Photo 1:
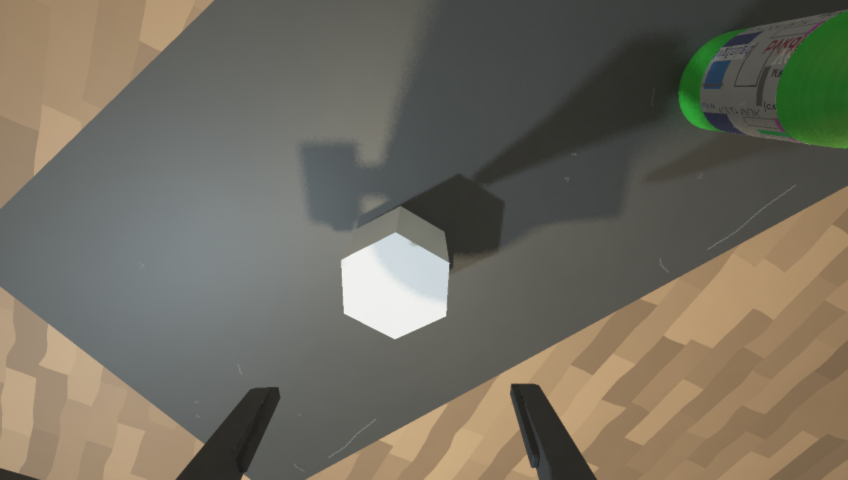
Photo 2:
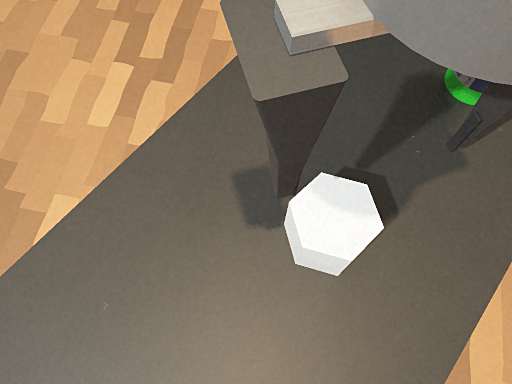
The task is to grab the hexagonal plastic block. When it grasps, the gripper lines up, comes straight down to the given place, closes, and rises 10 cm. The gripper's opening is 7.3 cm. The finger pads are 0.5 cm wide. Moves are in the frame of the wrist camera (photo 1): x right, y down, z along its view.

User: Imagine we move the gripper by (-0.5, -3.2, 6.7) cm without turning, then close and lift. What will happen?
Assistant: It's held firmly, and lifts cleanly.

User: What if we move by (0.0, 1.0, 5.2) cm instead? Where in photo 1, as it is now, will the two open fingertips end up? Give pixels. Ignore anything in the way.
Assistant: (323, 368) and (484, 366)

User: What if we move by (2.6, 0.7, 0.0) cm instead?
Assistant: (363, 413) and (593, 410)
